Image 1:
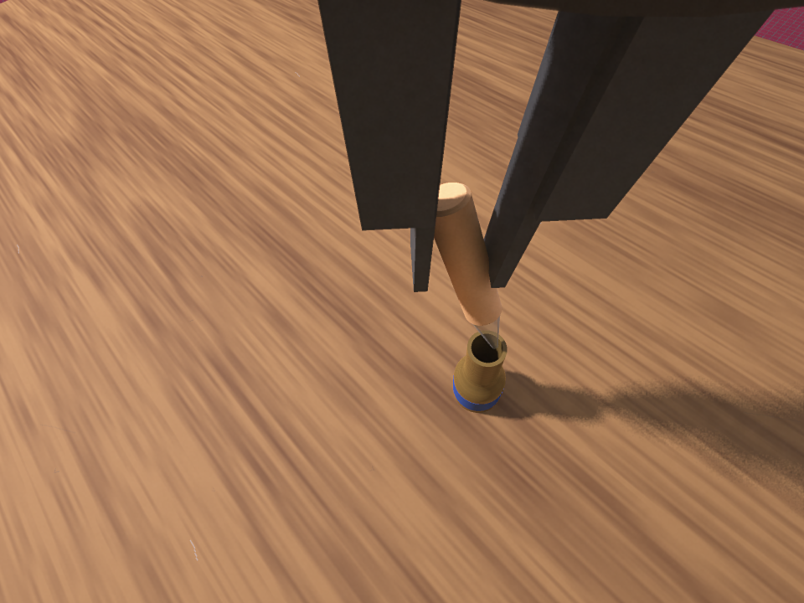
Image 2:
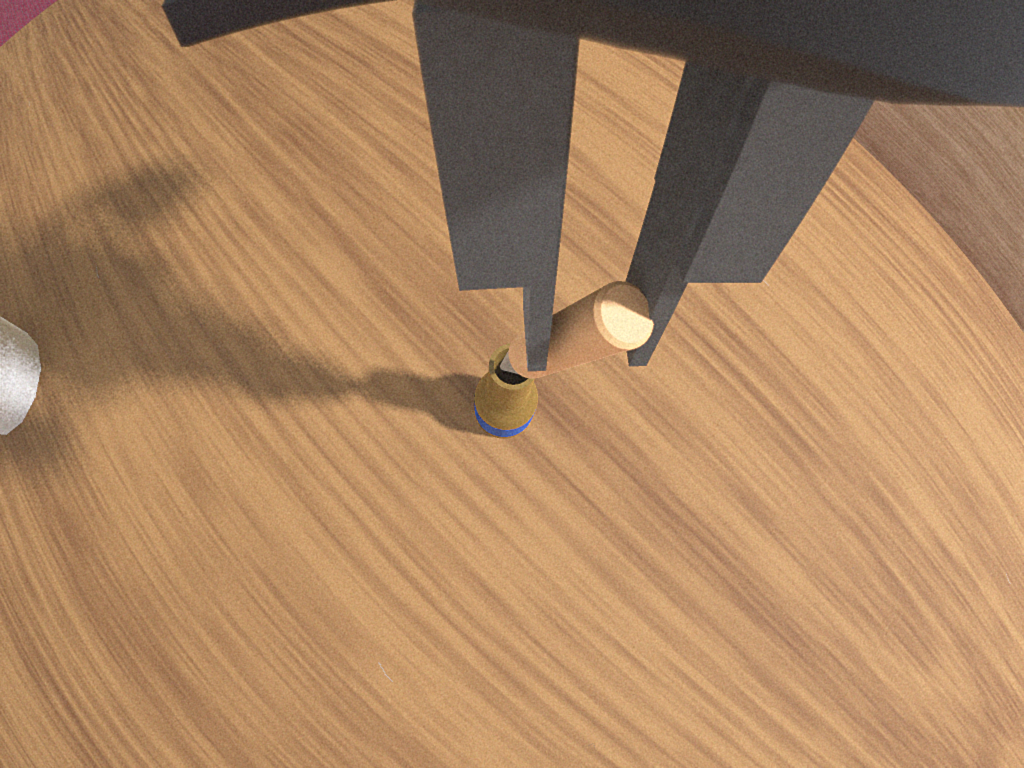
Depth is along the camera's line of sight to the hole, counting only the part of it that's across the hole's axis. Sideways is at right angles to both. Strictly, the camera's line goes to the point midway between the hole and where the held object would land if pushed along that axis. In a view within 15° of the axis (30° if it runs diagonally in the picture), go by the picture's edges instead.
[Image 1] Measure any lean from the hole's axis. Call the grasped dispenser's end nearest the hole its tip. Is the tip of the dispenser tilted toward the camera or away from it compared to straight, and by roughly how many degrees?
Toward the camera, 4.7°

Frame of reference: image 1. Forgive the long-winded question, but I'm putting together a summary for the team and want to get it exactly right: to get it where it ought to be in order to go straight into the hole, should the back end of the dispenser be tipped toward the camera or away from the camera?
Toward

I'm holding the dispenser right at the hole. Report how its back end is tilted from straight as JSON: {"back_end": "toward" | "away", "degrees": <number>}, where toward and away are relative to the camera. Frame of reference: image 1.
{"back_end": "away", "degrees": 4.7}

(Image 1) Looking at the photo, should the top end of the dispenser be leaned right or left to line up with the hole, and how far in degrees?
Right, 17.6°

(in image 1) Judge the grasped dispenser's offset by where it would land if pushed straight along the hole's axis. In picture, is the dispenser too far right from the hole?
Yes

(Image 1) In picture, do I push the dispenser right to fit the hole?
No

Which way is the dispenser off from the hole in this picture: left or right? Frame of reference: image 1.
right

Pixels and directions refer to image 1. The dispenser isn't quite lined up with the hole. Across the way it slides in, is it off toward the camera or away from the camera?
away

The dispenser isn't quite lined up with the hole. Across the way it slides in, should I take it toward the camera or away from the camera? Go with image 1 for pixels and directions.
toward
